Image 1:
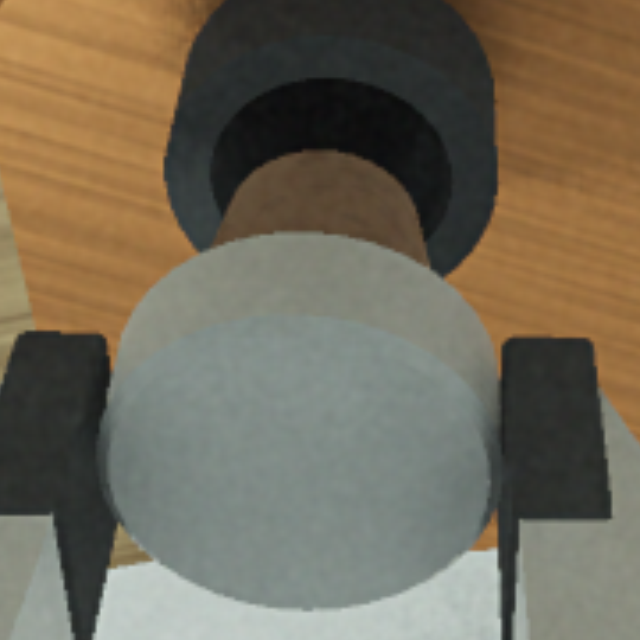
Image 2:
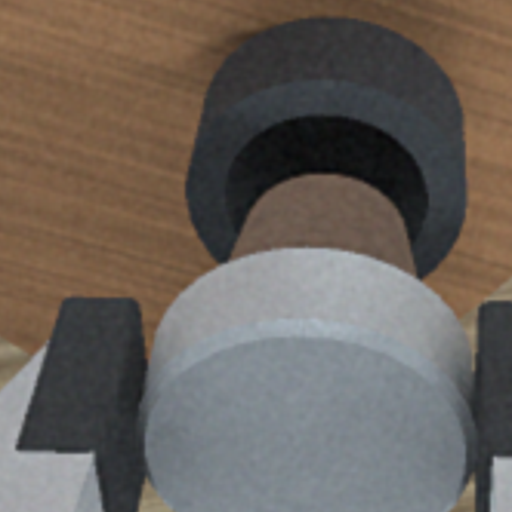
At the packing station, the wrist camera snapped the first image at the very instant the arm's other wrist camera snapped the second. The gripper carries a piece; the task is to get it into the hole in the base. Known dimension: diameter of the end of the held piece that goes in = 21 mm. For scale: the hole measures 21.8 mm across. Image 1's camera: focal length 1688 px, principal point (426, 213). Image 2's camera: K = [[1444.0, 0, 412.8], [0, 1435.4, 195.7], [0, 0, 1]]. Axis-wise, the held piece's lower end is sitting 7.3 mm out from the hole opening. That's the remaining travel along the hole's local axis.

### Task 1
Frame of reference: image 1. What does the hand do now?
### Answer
It's lined up and straight, so guide it straight in.
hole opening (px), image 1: (331, 181)
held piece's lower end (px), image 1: (323, 231)
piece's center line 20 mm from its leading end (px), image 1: (308, 385)
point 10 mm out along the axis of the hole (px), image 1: (325, 248)
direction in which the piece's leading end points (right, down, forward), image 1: [0.01, -0.58, 0.81]
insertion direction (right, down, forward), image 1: [0.01, -0.59, 0.81]
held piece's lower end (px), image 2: (325, 240)
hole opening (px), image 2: (326, 200)
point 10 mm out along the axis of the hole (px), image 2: (321, 257)
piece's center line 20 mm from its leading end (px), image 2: (313, 373)
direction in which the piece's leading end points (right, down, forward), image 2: [0.01, -0.58, 0.81]
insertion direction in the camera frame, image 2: [0.01, -0.58, 0.81]
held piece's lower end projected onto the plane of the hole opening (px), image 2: (329, 199)
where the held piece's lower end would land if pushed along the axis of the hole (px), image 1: (327, 182)
